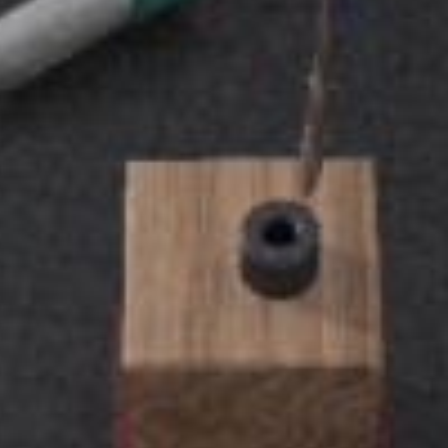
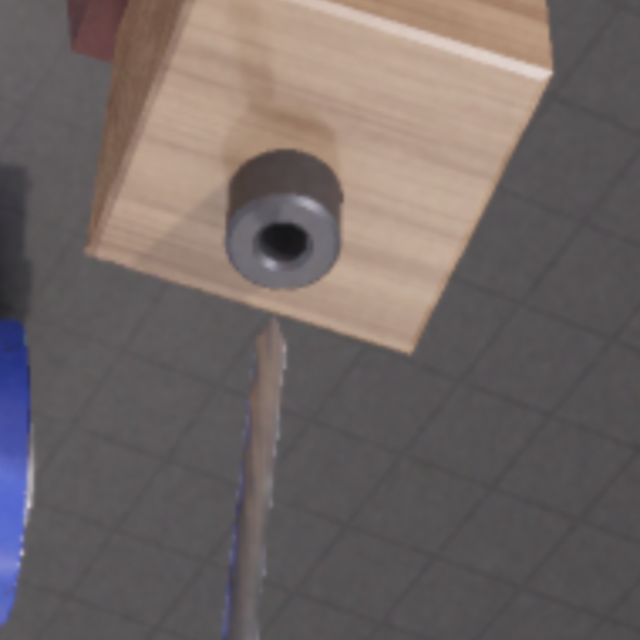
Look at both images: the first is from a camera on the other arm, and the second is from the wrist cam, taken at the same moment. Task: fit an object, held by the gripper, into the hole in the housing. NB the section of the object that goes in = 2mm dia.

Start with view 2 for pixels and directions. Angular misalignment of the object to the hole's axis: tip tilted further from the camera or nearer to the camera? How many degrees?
2° nearer
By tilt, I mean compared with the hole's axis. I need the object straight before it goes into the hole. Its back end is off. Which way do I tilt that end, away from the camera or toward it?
Toward the camera.
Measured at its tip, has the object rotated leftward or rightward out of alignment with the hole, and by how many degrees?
Rightward, 2°
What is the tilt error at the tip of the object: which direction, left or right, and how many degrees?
Right, 2°
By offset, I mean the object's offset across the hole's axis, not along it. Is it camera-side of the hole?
No.
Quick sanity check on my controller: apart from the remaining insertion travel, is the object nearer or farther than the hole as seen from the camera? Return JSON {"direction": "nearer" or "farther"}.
{"direction": "farther"}
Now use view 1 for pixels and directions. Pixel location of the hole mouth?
x=280, y=230
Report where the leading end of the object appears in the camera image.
x=306, y=196
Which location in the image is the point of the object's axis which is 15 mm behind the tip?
x=322, y=91
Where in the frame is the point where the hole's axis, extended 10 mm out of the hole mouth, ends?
x=283, y=164
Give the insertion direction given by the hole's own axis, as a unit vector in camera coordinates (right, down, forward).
[0.02, 0.41, 0.91]
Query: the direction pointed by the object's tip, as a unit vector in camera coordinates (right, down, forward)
[-0.03, 0.39, 0.92]
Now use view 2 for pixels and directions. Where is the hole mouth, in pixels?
x=282, y=246
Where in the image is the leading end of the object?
x=273, y=318
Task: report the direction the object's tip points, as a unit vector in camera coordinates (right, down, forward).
[0.17, -0.64, 0.75]
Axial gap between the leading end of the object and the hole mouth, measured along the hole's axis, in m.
0.005 m
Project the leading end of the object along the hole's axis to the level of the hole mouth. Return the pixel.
x=275, y=274
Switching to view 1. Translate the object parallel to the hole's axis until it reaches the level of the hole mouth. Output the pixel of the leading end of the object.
x=305, y=227
